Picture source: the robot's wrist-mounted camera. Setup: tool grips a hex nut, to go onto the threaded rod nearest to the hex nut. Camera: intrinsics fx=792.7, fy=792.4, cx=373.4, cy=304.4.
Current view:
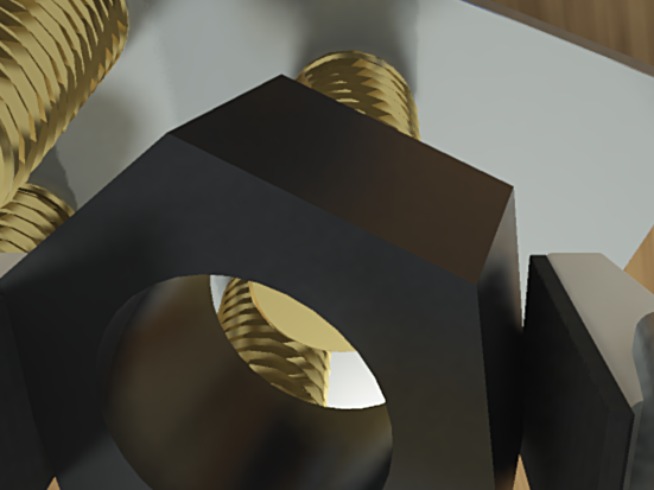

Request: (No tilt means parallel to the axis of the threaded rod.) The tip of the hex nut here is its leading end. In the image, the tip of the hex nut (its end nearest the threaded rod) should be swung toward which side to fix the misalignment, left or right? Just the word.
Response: left
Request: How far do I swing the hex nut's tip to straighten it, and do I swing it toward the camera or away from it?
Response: 7°, toward the camera
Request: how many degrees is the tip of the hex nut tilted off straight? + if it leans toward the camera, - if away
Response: -7°
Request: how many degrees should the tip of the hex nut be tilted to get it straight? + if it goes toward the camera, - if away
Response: +7°
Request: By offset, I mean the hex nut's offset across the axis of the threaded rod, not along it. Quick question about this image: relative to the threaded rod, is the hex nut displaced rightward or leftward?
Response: It's displaced leftward.
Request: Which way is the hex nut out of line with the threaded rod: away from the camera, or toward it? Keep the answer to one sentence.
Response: It is out of line toward the camera.
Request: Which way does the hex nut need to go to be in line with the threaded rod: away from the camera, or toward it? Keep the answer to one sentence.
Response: It needs to go away from the camera.
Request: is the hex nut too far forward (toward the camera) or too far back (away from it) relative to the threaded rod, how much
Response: too far forward, 9.6 mm
